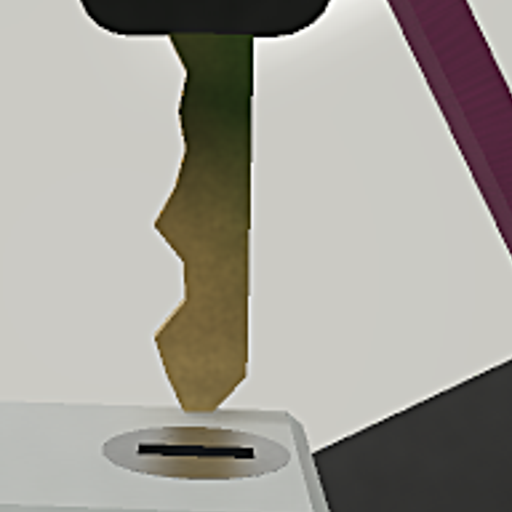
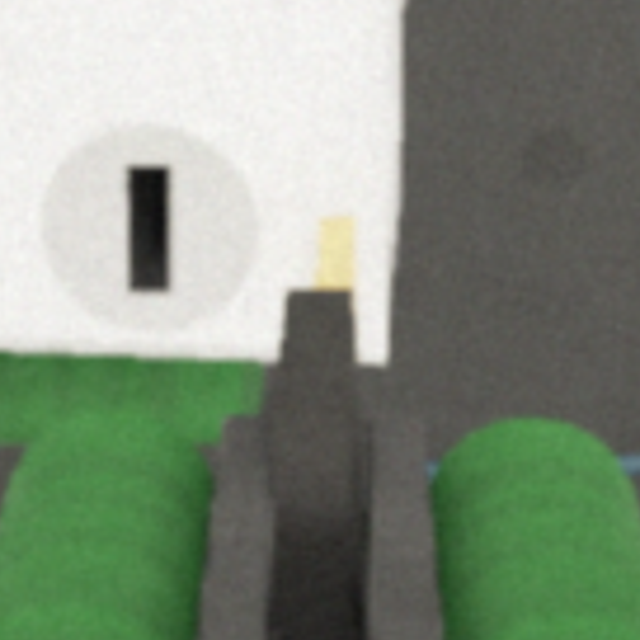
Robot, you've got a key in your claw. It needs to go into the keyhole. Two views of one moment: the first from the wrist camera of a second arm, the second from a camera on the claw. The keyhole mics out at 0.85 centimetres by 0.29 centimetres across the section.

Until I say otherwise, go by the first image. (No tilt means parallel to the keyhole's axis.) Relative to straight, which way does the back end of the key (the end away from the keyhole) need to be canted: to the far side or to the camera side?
Camera side

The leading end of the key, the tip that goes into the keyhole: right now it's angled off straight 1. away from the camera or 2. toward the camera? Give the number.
2

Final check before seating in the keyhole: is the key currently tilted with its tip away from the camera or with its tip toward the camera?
It is tilted with its tip 2.1° toward the camera.

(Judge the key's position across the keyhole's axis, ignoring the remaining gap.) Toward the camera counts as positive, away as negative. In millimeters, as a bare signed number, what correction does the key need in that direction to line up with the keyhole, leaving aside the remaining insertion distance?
12
